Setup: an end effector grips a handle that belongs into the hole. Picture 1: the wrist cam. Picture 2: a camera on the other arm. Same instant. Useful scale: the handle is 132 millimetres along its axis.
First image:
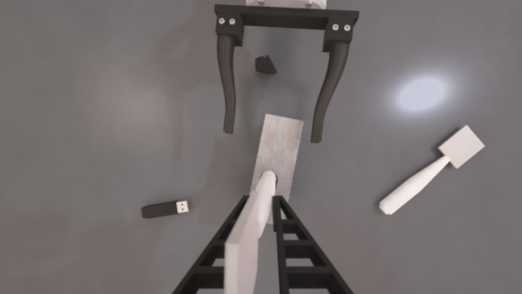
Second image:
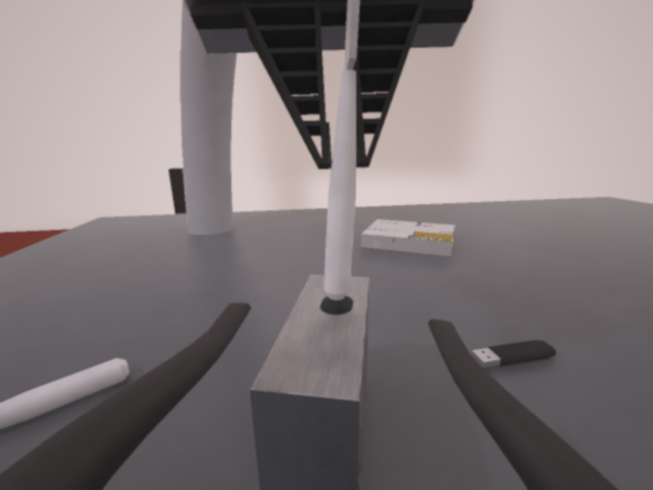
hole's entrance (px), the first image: (268, 182)
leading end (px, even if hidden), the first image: (268, 179)
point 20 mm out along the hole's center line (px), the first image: (268, 186)
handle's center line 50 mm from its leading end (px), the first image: (264, 197)
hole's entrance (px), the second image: (336, 304)
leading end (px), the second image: (336, 295)
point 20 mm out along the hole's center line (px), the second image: (336, 263)
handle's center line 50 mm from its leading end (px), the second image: (342, 182)
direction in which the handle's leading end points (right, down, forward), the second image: [-0.05, 0.97, 0.23]
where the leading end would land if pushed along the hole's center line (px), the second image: (336, 307)
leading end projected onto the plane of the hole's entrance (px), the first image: (268, 178)
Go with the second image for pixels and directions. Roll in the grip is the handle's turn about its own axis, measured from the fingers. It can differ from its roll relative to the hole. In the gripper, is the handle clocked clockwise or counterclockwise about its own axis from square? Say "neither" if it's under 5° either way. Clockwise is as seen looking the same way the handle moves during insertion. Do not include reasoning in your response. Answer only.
neither
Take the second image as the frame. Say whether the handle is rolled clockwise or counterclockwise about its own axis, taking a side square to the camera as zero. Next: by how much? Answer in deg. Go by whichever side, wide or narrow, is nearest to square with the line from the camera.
counterclockwise, 3°
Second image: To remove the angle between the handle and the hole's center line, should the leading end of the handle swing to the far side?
yes
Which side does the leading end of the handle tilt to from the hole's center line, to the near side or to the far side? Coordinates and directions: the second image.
near side
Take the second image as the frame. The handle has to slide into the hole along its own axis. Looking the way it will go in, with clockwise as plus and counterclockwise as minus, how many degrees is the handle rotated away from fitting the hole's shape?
-9°
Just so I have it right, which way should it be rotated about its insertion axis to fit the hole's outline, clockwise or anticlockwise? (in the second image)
Clockwise
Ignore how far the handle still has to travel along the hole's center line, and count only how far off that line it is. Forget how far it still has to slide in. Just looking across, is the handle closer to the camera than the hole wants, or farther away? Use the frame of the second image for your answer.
closer
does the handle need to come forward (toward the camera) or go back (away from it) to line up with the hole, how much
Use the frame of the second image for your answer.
back, 3 mm
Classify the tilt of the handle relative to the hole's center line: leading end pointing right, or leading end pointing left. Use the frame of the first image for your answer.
right
